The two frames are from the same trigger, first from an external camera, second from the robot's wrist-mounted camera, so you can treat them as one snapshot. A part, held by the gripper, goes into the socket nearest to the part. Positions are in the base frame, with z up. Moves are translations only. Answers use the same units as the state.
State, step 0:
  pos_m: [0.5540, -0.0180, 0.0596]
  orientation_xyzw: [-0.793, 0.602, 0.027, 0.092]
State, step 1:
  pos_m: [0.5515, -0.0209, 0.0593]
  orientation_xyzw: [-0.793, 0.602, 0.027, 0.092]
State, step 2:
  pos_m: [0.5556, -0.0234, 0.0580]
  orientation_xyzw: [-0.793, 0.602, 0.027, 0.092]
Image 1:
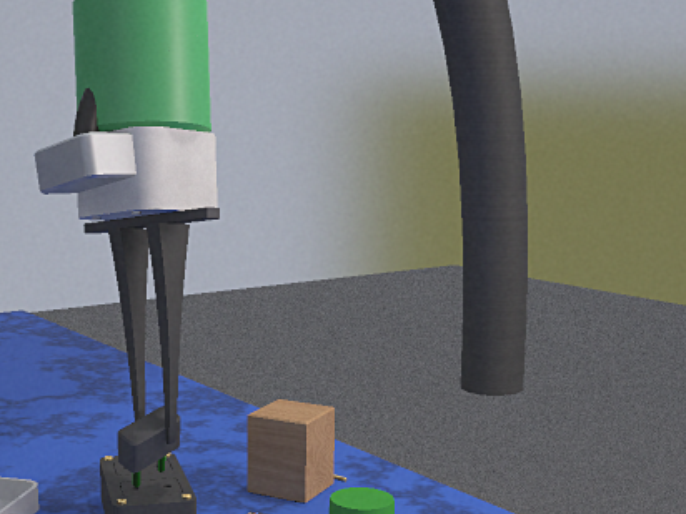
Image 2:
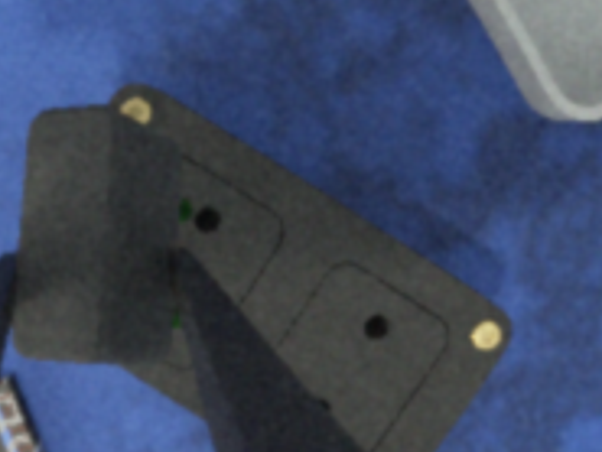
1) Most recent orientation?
[-0.793, 0.602, 0.027, 0.092]

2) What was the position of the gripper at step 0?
[0.5540, -0.0180, 0.0596]

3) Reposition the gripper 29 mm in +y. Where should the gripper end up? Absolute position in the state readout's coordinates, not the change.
[0.5556, 0.0056, 0.0580]
